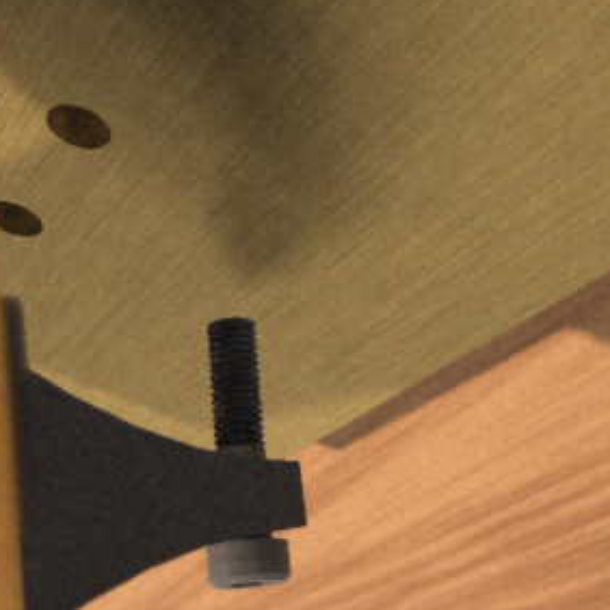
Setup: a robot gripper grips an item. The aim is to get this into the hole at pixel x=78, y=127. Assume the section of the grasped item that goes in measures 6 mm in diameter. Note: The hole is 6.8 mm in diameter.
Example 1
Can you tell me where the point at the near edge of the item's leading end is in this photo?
[236, 316]
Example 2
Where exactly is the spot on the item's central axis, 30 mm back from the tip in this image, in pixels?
[249, 579]
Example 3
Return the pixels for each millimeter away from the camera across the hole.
5.8
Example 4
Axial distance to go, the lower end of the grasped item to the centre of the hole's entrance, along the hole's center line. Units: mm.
4.8 mm
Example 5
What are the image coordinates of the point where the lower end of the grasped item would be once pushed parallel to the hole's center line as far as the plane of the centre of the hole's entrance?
[239, 291]
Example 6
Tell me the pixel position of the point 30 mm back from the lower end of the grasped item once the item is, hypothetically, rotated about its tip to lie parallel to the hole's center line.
[169, 563]
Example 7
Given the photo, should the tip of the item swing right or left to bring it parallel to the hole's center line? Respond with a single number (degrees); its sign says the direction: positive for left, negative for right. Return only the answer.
-18
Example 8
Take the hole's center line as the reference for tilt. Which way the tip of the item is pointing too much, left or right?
It points too much to the left.
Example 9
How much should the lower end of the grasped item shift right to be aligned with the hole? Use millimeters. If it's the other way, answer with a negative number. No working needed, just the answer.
-21.9
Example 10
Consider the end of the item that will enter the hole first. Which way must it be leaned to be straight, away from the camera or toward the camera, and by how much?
Away from the camera, 9°
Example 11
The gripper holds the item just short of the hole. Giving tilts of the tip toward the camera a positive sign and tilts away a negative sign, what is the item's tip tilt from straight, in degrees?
+9°
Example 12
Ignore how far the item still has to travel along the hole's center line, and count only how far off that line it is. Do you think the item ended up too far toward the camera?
No
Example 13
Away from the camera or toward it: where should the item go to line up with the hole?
Toward it
